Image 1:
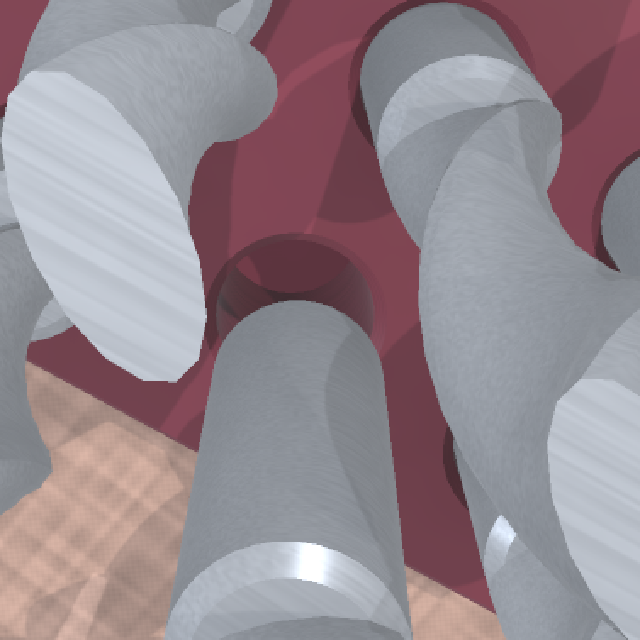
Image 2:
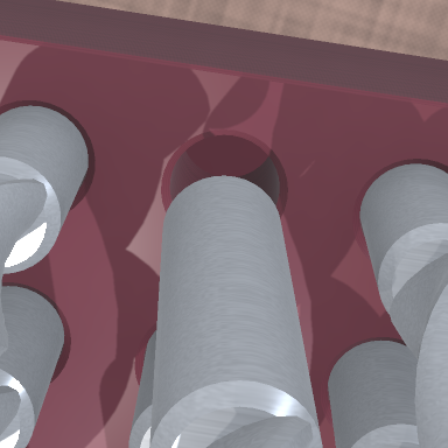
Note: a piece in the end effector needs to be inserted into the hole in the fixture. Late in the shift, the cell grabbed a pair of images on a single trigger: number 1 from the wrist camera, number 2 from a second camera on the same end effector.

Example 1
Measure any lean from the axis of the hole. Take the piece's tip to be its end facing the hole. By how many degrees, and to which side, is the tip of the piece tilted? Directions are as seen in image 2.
3.3° to the left

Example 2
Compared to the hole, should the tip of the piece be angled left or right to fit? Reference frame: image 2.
Right.

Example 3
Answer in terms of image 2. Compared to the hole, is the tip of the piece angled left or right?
Left.

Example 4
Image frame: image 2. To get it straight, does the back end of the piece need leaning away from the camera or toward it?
Toward the camera

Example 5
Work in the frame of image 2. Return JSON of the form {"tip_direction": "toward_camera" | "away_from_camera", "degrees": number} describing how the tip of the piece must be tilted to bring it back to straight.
{"tip_direction": "away_from_camera", "degrees": 2.5}
